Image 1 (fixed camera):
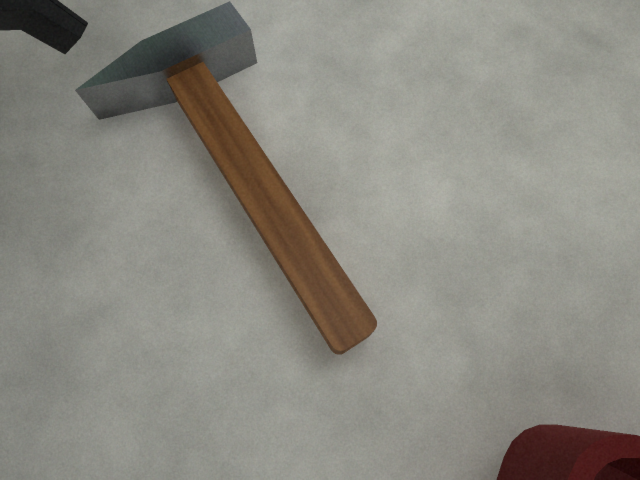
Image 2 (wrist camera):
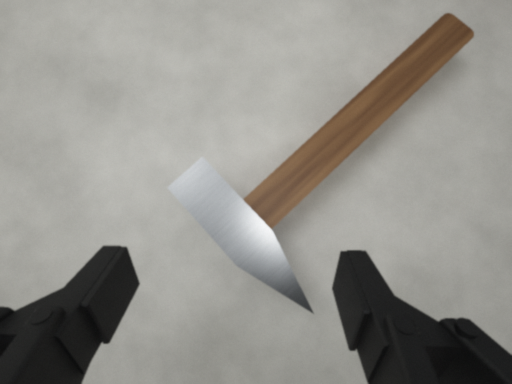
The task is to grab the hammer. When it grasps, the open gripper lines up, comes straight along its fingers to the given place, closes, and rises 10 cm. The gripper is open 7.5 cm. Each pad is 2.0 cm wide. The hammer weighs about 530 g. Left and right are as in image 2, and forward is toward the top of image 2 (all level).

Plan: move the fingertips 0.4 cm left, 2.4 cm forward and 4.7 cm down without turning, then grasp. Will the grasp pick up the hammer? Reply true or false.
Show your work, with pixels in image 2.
Open fingertips: (172, 212) and (302, 214)
Their height above the table: 2.5 cm
Way in: clear.
The fingers overlap it by 1.1 cm from their tips.
They meet a corner or a slope.
That's too steep for friction to hold.
Answer: false

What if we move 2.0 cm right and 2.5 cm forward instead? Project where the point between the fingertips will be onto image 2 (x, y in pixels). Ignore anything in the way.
(286, 201)

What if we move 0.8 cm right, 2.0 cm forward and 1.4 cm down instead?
(255, 216)

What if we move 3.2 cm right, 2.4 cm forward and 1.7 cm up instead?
(331, 195)

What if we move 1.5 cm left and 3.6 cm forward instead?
(197, 173)
